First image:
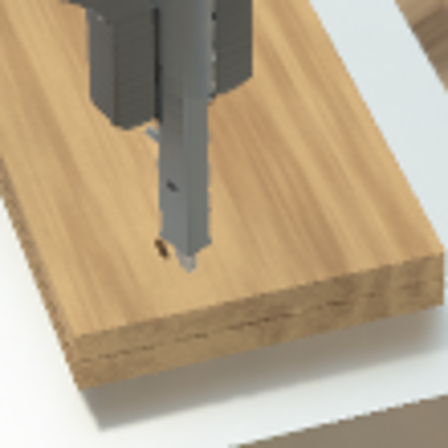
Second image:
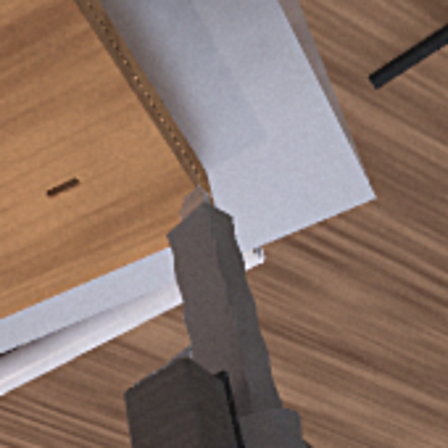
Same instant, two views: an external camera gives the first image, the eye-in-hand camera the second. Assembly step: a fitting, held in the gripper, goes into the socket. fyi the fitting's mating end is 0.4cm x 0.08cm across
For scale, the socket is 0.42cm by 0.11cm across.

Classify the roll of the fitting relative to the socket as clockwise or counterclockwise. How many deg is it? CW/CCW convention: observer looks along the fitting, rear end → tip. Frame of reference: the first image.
counterclockwise, 23°
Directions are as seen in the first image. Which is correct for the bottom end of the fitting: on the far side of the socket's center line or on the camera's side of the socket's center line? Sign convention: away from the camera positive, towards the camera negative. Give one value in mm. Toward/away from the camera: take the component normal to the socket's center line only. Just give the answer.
-14.2
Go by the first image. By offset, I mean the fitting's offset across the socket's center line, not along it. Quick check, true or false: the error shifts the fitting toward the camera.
True
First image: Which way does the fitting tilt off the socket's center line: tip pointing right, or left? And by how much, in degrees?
0°
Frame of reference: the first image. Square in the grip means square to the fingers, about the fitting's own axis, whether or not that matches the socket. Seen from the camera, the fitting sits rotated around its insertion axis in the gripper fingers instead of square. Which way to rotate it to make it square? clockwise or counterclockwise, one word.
clockwise
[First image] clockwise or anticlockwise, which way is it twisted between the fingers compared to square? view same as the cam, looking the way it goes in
anticlockwise
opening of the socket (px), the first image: [162, 248]
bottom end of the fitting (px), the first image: [186, 268]
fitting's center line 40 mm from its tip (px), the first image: [180, 32]
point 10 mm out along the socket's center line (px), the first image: [161, 193]
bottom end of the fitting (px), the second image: [191, 193]
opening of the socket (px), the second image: [63, 188]
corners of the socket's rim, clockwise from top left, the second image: [45, 193], [76, 178], [80, 184], [49, 198]
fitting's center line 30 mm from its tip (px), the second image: [243, 414]
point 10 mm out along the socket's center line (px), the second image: [70, 248]
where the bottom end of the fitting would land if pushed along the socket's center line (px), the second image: [179, 140]
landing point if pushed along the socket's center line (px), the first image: [187, 318]
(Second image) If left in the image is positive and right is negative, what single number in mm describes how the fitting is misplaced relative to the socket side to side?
-14.0 mm
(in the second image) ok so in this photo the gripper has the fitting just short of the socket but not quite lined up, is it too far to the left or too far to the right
too far to the right
